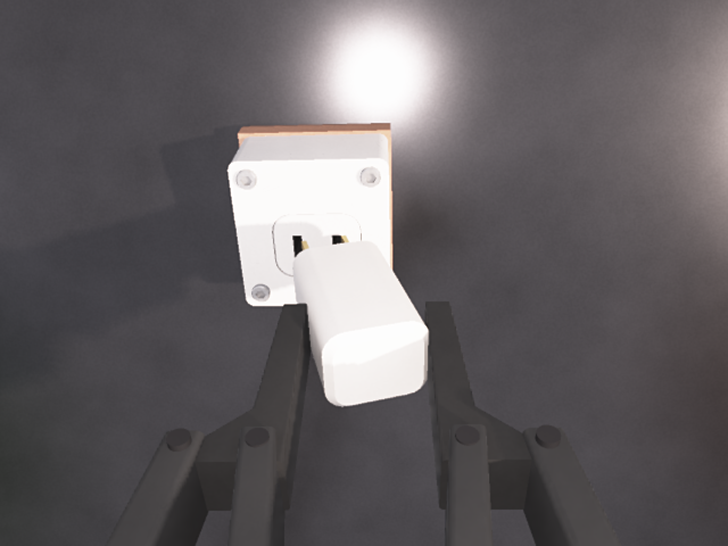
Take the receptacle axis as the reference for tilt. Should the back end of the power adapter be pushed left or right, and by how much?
Left, 15°
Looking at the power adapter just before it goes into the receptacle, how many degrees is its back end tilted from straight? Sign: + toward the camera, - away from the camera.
+3°
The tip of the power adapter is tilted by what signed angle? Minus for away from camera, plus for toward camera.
-3°
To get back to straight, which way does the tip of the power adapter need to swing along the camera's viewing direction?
Toward the camera
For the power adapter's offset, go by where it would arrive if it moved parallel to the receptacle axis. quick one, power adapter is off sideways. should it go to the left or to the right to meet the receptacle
to the left
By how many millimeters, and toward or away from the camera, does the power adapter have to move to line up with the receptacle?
2.4 mm away from the camera.
